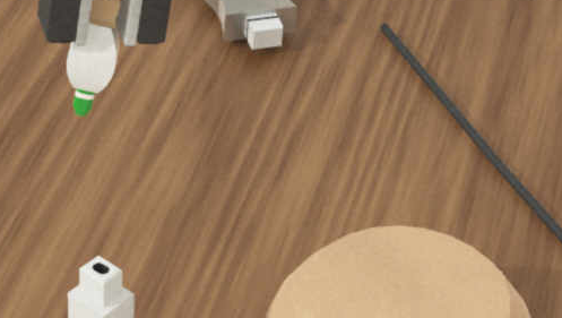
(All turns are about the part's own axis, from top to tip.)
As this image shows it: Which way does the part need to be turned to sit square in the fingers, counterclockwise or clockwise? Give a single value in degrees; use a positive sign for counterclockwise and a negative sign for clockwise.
18
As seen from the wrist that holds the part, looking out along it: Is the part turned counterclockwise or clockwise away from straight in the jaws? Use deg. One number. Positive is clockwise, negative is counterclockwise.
18
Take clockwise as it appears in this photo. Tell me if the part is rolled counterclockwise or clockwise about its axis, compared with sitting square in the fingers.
Clockwise
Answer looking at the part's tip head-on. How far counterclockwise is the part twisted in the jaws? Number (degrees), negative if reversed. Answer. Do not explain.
18
